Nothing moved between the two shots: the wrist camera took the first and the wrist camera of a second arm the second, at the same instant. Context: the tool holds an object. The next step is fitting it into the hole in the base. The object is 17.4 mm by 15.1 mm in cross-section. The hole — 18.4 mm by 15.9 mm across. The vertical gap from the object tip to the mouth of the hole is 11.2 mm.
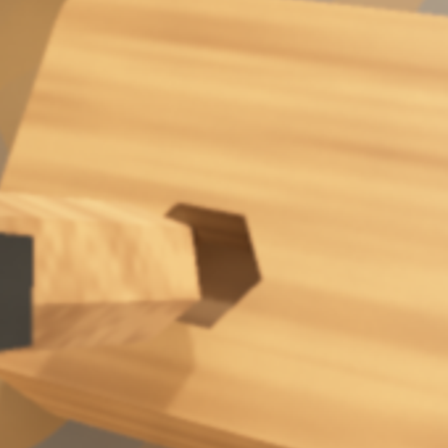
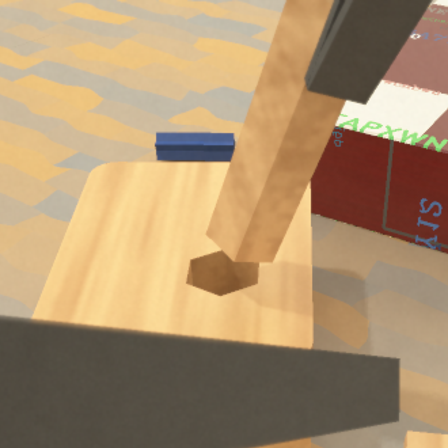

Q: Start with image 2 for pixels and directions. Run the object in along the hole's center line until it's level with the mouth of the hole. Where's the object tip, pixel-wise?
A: (246, 279)
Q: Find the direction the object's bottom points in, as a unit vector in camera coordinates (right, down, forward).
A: [-0.34, 0.56, 0.75]
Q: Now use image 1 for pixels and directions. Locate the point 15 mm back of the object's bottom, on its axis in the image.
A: (78, 272)
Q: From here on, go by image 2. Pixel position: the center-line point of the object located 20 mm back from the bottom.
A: (274, 161)
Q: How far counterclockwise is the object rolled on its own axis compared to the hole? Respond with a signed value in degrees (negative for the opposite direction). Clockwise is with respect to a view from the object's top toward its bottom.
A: -11
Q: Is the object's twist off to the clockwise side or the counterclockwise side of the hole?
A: clockwise
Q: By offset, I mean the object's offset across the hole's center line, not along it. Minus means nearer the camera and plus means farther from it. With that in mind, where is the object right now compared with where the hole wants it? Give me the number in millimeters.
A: -3 mm
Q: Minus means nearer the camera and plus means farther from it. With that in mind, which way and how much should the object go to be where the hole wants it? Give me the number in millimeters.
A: +3 mm
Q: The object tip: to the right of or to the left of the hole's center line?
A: right
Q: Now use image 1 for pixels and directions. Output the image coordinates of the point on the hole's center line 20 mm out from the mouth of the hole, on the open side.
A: (157, 212)
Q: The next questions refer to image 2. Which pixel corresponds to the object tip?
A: (244, 235)
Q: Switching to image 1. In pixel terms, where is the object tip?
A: (139, 272)
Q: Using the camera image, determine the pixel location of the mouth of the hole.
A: (193, 264)
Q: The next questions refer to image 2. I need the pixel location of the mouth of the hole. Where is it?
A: (223, 271)
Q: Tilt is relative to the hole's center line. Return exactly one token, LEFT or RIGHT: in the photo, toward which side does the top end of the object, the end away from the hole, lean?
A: RIGHT
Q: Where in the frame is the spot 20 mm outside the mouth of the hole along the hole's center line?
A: (217, 192)
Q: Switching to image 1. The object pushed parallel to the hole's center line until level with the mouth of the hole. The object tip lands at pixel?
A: (160, 298)
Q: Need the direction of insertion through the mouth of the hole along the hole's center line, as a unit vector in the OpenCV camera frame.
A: [0.42, 0.29, 0.86]
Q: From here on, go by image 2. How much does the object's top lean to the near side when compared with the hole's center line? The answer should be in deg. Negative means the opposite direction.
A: 11
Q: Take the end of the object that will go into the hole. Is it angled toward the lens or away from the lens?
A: Away from the lens
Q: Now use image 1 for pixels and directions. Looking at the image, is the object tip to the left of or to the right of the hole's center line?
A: left
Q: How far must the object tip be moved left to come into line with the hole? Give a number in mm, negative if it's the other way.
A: -5
